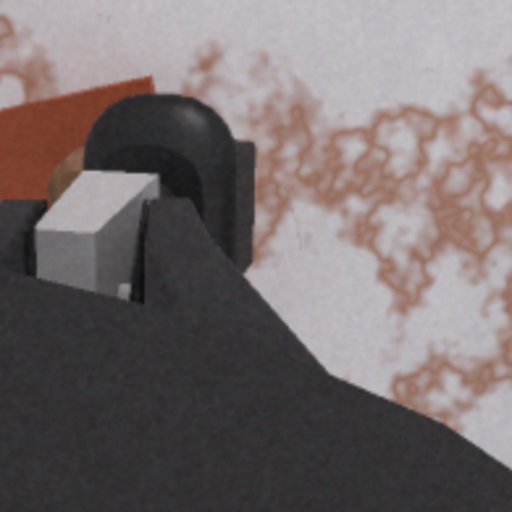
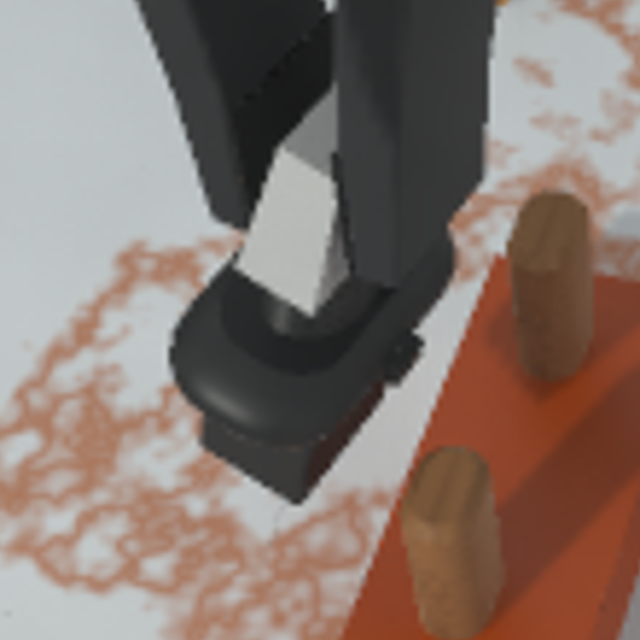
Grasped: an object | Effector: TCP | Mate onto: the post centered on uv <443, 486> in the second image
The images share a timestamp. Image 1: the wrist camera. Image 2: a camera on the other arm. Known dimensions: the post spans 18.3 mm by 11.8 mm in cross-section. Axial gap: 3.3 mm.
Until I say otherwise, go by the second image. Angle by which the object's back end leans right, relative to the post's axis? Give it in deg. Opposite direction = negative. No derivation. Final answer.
15

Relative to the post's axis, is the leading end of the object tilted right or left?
left

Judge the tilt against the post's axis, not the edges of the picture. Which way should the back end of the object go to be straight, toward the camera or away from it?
Away from the camera, by 9°.

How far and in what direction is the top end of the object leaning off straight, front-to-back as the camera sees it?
9° toward the camera

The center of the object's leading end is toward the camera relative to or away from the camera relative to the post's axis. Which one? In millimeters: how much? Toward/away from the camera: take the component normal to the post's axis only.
away, 16 mm

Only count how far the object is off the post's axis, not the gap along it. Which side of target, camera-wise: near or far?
Far.

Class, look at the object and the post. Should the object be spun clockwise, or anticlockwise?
anticlockwise

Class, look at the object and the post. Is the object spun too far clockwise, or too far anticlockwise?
clockwise

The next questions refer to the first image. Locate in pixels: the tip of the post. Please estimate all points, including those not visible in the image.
[79, 206]

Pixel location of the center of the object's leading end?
[208, 201]

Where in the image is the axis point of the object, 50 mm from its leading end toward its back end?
[119, 270]

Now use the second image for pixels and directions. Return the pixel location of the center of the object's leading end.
[292, 419]

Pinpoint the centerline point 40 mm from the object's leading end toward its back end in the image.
[326, 261]

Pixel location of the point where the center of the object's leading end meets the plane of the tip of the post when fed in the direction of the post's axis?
[295, 433]

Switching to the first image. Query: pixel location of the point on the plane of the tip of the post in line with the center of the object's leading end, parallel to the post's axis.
[208, 198]
